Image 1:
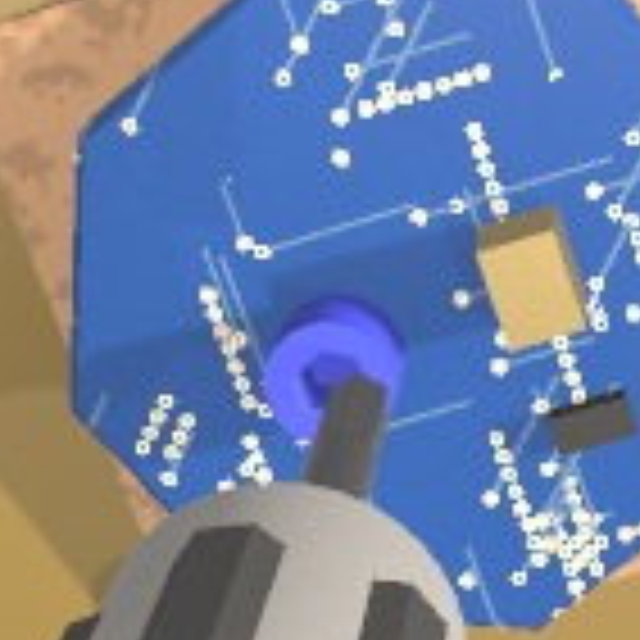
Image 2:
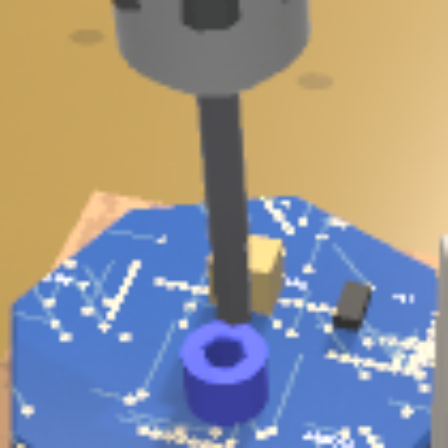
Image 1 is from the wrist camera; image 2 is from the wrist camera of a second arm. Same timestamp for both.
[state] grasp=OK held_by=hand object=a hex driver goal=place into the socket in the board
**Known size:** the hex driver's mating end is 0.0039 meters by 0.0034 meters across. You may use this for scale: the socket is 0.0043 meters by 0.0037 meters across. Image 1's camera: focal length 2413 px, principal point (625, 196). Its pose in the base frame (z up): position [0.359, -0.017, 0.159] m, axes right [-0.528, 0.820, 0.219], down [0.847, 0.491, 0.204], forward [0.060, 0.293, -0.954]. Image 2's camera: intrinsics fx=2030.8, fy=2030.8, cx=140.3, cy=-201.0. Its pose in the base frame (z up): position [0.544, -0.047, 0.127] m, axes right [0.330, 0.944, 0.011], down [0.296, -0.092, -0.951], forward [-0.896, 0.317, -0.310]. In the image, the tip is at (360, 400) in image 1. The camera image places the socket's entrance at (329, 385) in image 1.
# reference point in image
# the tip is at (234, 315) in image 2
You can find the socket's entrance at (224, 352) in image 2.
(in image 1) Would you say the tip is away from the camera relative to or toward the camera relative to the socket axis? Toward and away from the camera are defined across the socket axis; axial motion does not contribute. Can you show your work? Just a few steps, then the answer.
Image 1: tip at (360, 400), socket at (329, 385)
Image 2: tip at (234, 315), socket at (224, 352)
Let g be the gap along the axis, d the offset away from image 1's camera, and s the offset to the right in image 1
s ≈ 2.1 mm
In image 1 it looks 0.3 mm out along the axis: 0.37 g + 0.93 d - 0.02 s = 0.3
In image 2 it looks 3.4 mm out along the axis: 0.7 g - 0.59 d + 0.41 s = 3.4
Solving: g = 2.9 mm, d = -0.8 mm
So: Toward

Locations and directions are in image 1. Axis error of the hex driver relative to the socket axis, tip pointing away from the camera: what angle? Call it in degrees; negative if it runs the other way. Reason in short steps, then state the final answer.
If it were straight, the hex driver would be seen about 22° from end-on
It's seen about 21° from end-on
Its back end leans 22 - 21 = 1° toward the camera, so its tip points away from the camera
So: 1

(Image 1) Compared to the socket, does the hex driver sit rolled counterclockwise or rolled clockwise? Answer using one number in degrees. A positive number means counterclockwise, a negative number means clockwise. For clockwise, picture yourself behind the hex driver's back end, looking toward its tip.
-18

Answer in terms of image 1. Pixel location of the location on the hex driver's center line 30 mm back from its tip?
(295, 615)

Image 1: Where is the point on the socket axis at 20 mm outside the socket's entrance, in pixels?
(287, 517)

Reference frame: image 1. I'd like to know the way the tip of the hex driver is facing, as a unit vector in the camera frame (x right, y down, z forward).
[0.00, -0.26, 0.96]

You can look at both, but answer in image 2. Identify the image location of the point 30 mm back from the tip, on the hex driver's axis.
(216, 66)

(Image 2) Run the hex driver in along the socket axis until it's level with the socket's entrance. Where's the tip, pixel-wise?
(236, 337)

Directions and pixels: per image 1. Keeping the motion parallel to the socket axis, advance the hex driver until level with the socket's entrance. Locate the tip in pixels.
(365, 383)
